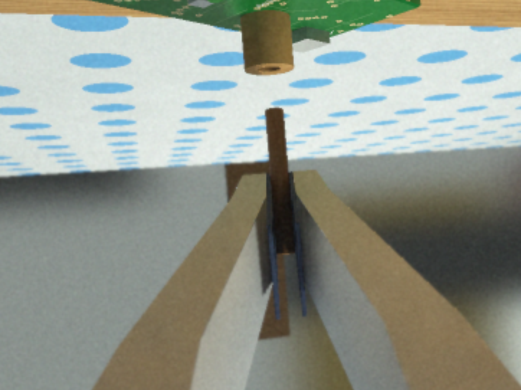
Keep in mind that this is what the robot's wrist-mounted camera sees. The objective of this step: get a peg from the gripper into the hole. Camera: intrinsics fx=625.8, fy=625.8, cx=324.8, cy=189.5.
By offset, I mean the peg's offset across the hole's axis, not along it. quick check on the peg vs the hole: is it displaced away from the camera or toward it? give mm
away from the camera, 8 mm
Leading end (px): (274, 109)
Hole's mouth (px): (269, 69)
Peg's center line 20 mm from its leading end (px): (280, 183)
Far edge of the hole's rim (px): (269, 72)
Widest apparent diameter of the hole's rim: 22 px
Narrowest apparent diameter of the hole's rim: 5 px
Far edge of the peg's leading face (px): (274, 110)
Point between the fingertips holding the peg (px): (282, 211)
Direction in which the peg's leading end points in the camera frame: [-0.09, -1.00, 0.05]
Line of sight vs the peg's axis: 80°
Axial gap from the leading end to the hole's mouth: 0.9 cm
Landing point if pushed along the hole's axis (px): (271, 76)
